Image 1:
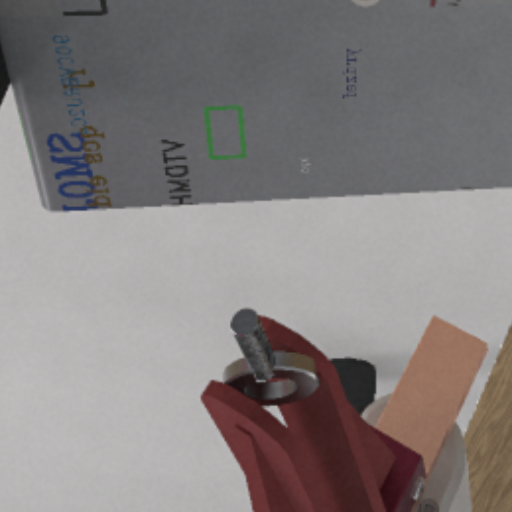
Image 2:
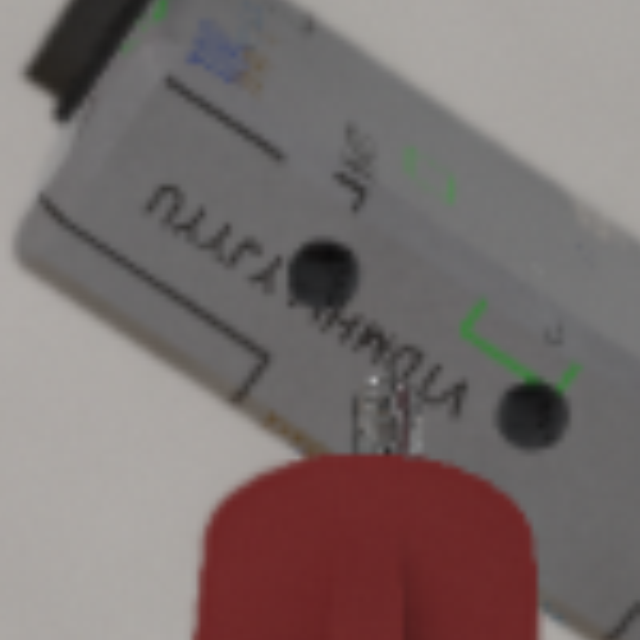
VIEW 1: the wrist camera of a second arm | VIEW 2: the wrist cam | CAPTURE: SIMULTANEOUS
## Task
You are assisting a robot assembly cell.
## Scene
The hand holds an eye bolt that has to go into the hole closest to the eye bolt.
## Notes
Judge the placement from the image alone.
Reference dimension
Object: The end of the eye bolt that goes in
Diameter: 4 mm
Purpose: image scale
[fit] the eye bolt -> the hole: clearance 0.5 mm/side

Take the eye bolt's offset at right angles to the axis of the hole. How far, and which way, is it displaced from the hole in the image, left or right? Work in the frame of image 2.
4.1 mm right

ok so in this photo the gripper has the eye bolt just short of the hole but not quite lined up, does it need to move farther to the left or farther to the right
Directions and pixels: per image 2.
farther to the left

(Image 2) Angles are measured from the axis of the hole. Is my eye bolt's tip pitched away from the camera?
No.

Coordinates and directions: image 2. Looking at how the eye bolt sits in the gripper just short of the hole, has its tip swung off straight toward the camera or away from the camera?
Its tip has swung 13° toward the camera.
